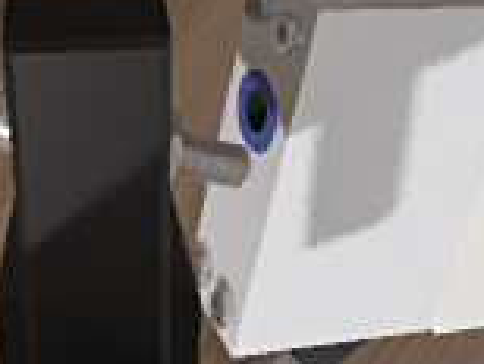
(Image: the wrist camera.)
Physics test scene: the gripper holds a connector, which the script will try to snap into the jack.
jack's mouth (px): (256, 110)
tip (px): (245, 169)
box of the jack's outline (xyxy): [246, 88, 267, 133]
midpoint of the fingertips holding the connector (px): (89, 126)
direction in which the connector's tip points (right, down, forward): [0.94, 0.24, 0.24]
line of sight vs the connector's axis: 66°
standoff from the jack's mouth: 7.9 mm
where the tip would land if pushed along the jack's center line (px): (301, 164)
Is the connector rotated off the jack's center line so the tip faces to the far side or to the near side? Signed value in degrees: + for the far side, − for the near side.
-2
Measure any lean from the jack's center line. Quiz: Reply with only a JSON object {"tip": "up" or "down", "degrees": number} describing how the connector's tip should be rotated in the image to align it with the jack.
{"tip": "up", "degrees": 16}
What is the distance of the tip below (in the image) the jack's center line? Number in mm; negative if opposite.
+7.5
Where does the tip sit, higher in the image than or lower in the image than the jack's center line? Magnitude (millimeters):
lower, 7.5 mm
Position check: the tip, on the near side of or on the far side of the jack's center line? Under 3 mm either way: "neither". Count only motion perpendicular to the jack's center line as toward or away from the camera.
near side
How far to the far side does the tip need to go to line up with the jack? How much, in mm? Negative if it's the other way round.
+11.0
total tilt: 16°
